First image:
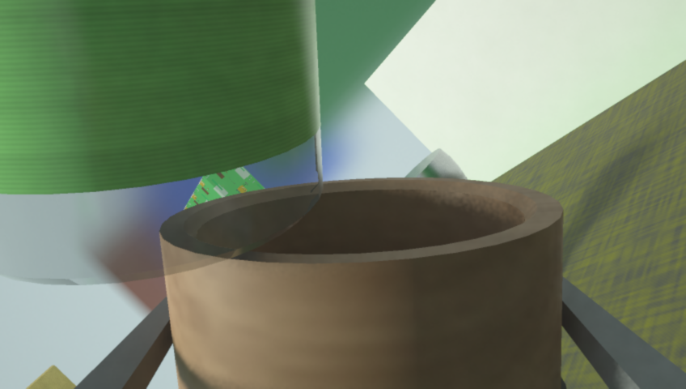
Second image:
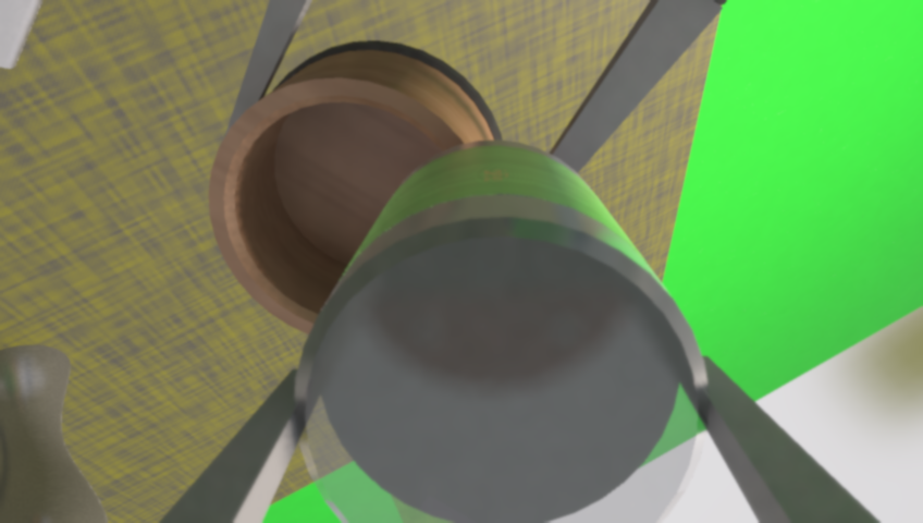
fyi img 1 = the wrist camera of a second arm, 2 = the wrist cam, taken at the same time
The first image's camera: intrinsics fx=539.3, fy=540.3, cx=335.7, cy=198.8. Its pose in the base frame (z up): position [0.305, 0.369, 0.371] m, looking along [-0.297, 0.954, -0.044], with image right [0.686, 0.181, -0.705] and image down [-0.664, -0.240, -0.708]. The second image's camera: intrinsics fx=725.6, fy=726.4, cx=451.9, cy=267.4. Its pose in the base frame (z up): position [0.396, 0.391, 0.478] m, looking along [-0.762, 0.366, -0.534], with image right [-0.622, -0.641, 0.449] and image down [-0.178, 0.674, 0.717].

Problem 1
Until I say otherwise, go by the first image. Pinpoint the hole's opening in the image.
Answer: [357, 206]
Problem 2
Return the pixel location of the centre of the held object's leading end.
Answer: [153, 204]
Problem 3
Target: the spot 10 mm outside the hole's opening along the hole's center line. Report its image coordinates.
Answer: [354, 153]
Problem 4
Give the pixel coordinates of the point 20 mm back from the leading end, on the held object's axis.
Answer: [132, 79]
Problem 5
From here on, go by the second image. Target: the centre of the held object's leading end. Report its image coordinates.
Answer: [492, 255]
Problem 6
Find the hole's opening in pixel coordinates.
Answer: [348, 224]
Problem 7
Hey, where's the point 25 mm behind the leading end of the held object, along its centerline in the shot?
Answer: [493, 289]
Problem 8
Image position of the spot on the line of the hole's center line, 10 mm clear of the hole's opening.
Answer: [338, 241]
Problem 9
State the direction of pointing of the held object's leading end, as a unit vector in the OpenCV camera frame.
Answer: [0.04, -0.29, 0.96]
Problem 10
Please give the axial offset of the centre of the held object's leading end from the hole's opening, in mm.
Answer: 5.0
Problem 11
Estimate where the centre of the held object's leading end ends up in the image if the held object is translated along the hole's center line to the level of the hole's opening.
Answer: [493, 246]
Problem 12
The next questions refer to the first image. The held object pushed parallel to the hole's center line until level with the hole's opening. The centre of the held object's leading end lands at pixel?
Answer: [157, 234]
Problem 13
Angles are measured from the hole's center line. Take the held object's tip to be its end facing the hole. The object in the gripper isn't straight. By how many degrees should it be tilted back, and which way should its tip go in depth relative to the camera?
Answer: 11°, tip toward the camera
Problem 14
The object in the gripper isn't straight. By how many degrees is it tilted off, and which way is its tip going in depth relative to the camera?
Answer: 11°, tip away from the camera
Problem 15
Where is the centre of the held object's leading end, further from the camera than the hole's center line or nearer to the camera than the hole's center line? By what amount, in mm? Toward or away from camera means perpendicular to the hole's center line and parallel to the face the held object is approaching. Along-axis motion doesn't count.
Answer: 8.7 mm nearer
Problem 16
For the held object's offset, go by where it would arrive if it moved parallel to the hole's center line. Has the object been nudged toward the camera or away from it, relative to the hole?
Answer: Toward it
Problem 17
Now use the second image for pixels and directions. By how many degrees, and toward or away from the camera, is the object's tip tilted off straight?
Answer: 11 degrees, away from the camera.
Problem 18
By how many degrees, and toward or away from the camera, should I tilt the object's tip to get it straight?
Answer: 11 degrees, toward the camera.
